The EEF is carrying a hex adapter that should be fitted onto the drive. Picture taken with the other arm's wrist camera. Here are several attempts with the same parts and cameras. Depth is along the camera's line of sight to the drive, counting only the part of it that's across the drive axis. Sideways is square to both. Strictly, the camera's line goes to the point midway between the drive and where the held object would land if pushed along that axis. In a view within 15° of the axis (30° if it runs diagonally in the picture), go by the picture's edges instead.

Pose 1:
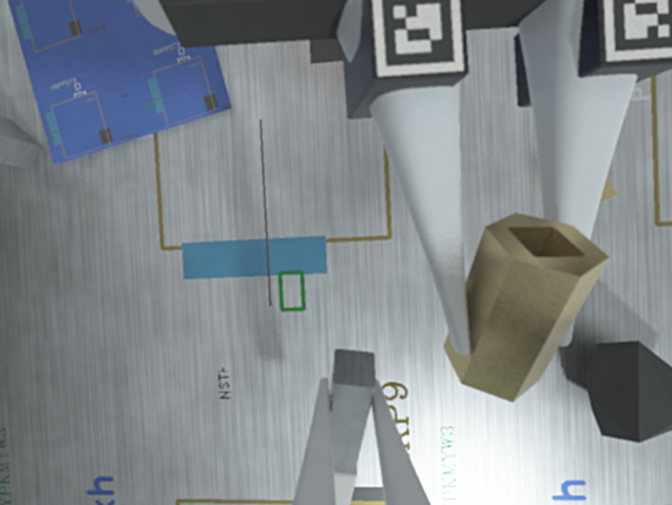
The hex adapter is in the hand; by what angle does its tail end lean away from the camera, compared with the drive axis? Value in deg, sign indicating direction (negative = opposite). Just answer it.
6
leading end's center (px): (489, 364)
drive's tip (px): (354, 367)
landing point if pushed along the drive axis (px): (487, 366)

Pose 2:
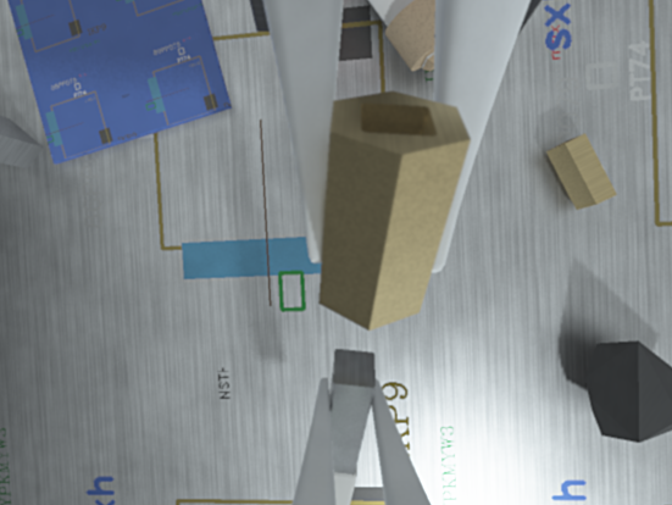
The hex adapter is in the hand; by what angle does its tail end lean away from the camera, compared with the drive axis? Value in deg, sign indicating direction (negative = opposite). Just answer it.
0
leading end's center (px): (367, 288)
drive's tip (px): (354, 367)
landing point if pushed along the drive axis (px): (354, 367)

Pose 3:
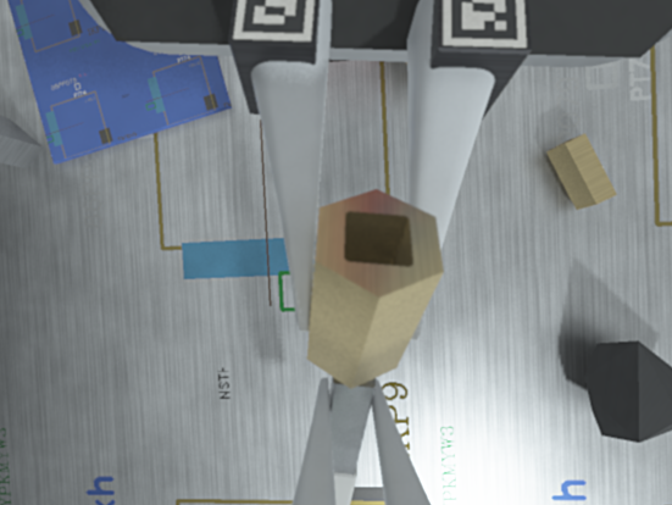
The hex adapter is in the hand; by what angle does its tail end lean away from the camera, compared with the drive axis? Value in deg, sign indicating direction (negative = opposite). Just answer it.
-11
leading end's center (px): (351, 340)
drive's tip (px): (354, 367)
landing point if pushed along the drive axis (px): (346, 371)
